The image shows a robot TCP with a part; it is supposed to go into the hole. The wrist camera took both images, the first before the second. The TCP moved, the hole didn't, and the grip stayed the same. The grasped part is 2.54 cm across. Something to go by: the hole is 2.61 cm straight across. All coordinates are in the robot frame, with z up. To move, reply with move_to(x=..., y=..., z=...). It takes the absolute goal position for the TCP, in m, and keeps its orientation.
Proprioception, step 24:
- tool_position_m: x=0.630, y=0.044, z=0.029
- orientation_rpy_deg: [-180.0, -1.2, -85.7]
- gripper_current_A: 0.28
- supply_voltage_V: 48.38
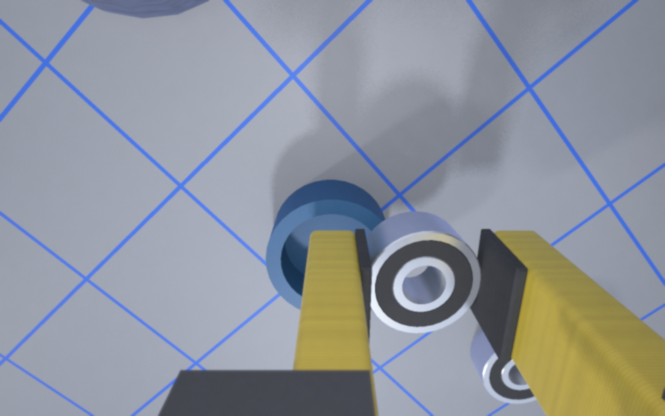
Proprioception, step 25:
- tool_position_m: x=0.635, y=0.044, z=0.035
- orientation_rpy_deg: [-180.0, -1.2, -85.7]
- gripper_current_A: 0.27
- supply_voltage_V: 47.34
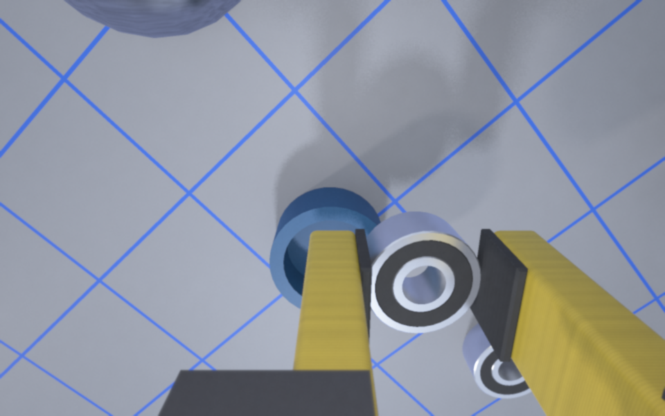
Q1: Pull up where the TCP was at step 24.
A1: x=0.630, y=0.044, z=0.029

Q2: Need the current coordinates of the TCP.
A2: x=0.635, y=0.044, z=0.035

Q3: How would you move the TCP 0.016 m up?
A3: move_to(x=0.635, y=0.044, z=0.051)
